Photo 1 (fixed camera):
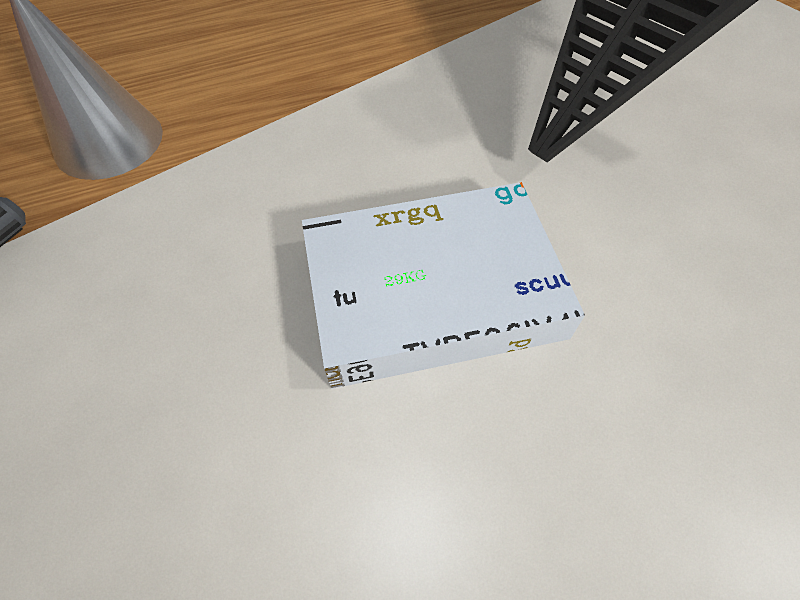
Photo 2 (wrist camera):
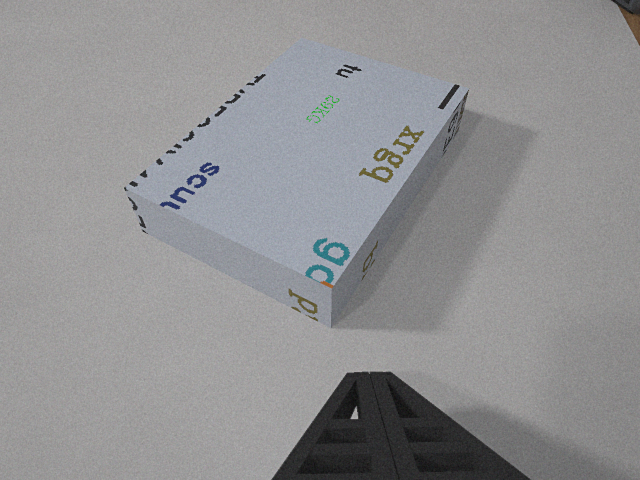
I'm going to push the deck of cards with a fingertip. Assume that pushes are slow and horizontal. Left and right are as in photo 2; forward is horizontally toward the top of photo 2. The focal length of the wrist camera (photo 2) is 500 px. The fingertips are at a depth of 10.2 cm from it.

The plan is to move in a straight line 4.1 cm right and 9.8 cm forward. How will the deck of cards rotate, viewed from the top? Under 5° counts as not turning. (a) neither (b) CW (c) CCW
a
